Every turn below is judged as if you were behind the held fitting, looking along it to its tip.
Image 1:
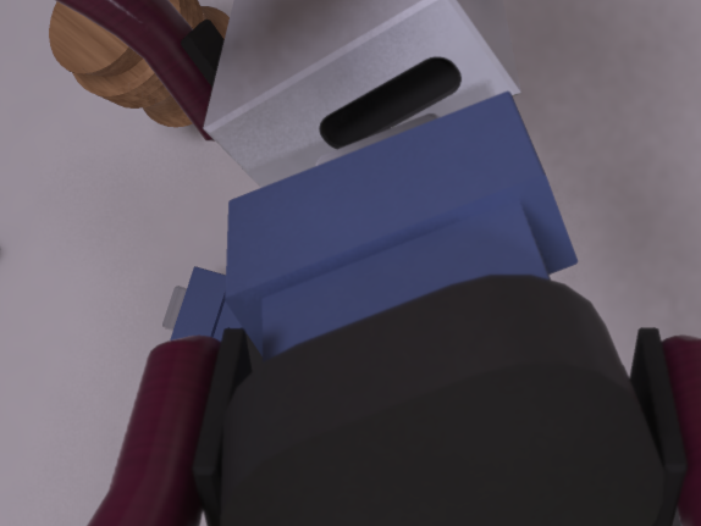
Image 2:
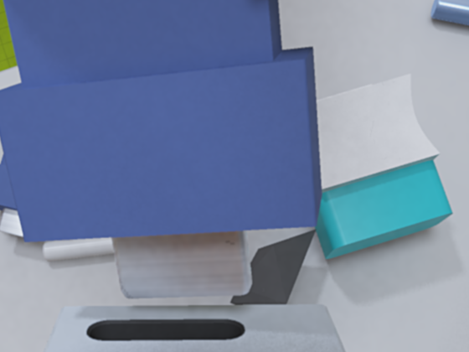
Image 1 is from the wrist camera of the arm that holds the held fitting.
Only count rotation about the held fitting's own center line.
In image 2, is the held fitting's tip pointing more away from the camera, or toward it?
Away
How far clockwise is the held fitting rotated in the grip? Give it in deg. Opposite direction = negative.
-20
